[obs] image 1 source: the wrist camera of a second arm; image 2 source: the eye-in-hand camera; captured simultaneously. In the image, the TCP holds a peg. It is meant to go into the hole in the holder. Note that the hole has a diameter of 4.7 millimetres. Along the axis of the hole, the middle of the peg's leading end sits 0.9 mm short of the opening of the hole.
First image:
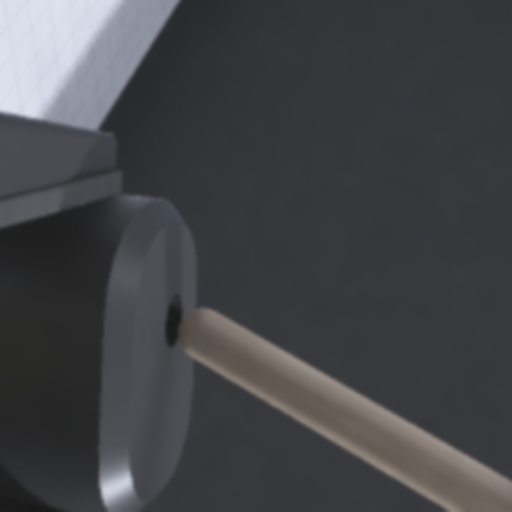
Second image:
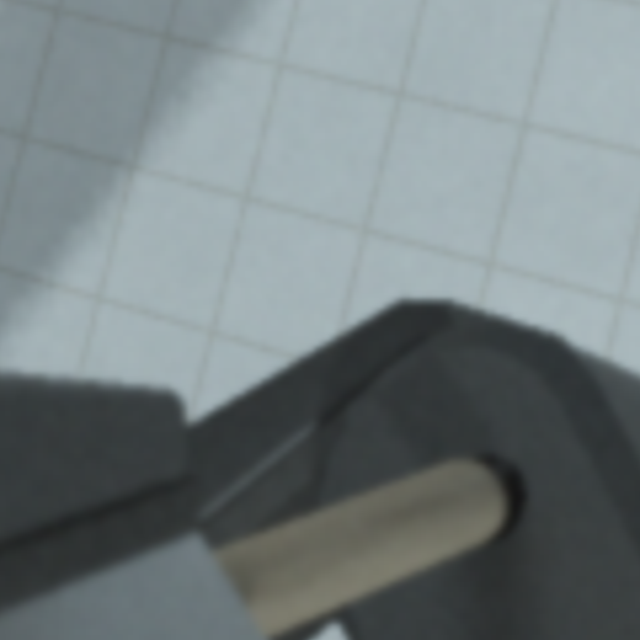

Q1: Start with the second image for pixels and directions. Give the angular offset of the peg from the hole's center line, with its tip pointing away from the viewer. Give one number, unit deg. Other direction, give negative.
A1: 12.2
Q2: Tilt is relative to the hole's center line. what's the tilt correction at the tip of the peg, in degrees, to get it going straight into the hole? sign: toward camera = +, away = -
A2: +12.2°
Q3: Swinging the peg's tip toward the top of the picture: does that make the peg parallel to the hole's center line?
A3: No
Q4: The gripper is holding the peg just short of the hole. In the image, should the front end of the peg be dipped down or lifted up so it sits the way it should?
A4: down
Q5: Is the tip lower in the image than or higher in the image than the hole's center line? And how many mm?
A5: 0.0 mm
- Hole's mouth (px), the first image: [174, 320]
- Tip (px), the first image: [182, 322]
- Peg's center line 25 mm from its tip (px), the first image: [440, 472]
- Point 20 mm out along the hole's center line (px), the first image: [396, 351]
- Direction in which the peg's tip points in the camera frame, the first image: [-0.83, -0.37, 0.42]
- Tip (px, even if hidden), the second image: [479, 496]
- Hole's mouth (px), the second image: [488, 499]
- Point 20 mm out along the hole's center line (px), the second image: [272, 423]
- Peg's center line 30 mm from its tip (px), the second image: [195, 612]
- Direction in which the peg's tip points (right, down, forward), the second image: [0.47, 0.03, 0.88]
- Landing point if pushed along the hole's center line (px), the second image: [488, 499]
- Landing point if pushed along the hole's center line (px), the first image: [174, 320]
